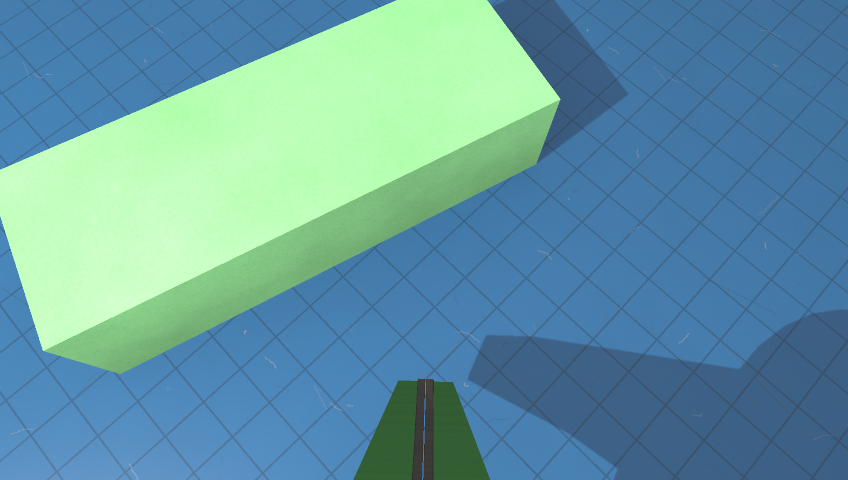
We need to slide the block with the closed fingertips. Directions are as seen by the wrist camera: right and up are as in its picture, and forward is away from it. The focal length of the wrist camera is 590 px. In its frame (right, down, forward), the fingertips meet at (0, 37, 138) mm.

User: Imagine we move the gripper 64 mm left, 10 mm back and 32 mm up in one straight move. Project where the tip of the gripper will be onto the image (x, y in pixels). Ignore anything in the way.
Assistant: (130, 260)

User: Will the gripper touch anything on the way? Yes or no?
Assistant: No

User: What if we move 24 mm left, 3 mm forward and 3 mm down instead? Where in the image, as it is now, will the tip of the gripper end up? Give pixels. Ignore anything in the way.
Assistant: (323, 406)
